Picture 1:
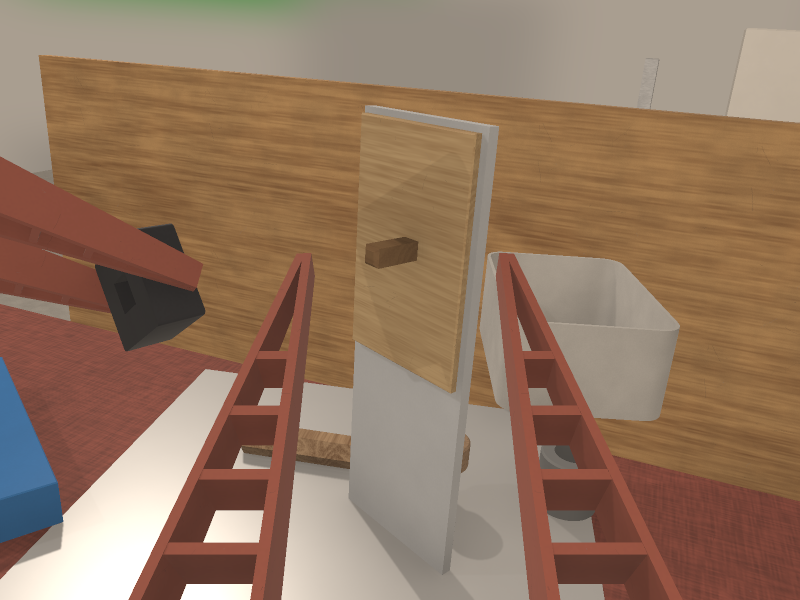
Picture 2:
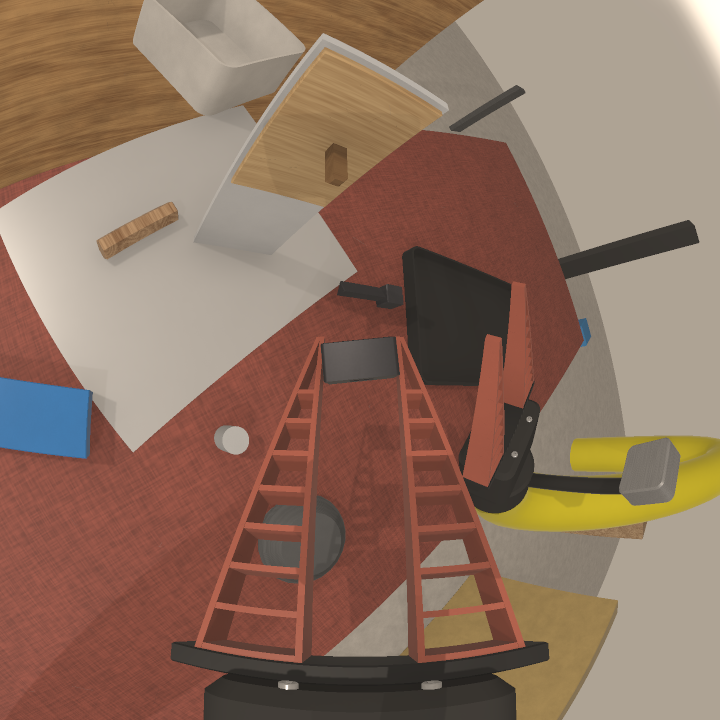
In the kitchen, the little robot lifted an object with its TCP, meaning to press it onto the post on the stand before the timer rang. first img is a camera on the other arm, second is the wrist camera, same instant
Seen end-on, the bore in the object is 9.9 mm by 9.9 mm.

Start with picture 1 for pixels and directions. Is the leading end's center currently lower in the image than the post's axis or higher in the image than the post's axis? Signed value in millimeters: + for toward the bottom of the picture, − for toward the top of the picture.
-3.9

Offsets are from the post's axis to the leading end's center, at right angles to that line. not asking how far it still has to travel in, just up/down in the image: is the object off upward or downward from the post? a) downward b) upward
b

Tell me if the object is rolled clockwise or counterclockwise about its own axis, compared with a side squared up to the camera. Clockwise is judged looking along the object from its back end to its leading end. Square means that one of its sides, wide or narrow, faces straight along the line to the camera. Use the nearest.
counterclockwise

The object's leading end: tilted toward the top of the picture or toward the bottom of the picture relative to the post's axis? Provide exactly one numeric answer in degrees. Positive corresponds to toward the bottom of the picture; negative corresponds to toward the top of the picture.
-1

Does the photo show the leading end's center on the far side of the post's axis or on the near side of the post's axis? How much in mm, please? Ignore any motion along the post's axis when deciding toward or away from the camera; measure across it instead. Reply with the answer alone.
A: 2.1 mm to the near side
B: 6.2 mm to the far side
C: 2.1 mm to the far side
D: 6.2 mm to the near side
D

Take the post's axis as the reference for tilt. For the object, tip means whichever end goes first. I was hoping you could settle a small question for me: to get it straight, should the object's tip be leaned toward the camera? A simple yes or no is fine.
Yes
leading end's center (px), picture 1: x=171, y=283
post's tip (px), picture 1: x=369, y=256
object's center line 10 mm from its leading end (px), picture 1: x=140, y=290
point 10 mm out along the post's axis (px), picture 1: x=349, y=260
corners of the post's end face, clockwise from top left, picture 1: x=365, y=249, x=373, y=252, x=373, y=264, x=364, y=261
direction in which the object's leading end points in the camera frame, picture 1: [0.69, -0.21, 0.69]
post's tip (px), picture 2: x=336, y=182
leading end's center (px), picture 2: x=358, y=344
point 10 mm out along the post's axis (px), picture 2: x=336, y=199
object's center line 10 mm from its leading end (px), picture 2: x=360, y=368
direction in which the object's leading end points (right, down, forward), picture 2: [-0.10, -0.99, 0.10]
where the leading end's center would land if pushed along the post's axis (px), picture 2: x=350, y=179
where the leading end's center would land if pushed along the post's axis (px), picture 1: x=377, y=245
